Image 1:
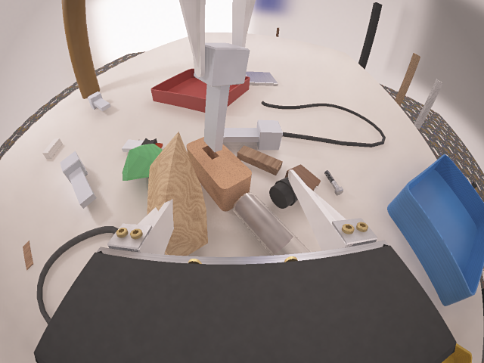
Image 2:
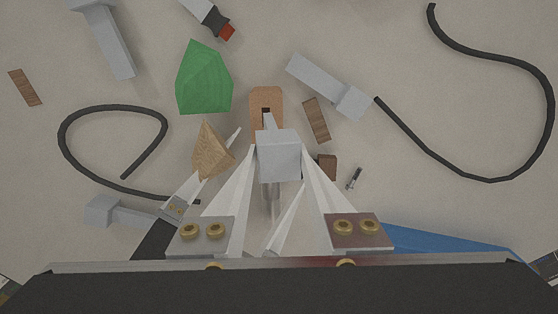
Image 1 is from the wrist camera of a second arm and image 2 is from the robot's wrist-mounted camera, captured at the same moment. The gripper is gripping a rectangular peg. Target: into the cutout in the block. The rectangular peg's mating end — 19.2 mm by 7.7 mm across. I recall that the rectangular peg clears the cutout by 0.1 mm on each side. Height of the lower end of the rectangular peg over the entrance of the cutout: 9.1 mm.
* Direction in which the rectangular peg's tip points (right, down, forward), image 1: [-0.15, 0.68, 0.71]
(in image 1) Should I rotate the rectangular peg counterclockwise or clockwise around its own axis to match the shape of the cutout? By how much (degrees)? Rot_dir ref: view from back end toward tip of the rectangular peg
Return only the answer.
0°
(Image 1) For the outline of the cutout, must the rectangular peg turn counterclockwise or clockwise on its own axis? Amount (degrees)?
0°
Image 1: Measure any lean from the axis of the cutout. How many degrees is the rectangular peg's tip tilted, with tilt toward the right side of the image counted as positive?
-6°
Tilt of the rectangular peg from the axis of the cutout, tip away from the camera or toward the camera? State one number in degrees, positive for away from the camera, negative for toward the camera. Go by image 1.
-2
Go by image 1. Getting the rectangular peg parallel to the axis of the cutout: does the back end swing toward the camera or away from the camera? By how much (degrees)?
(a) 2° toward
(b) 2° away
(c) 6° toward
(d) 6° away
a
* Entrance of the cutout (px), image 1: [210, 152]
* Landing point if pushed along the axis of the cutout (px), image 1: [213, 152]
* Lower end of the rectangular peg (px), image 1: [212, 145]
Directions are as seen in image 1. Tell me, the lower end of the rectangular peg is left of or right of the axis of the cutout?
Right
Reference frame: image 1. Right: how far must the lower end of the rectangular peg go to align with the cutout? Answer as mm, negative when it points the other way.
-2.7
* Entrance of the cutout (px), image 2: [266, 117]
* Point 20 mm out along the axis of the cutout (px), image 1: [209, 134]
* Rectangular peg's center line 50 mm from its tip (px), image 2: [273, 141]
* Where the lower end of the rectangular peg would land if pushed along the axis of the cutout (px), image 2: [267, 120]
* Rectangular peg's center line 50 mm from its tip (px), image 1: [217, 93]
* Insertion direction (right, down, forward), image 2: [-0.01, -0.40, 0.92]
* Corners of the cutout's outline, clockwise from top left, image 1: [201, 148], [208, 145], [219, 156], [212, 159]
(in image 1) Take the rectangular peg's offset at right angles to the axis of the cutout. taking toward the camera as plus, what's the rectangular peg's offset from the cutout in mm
+1.5 mm
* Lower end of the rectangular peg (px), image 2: [267, 122]
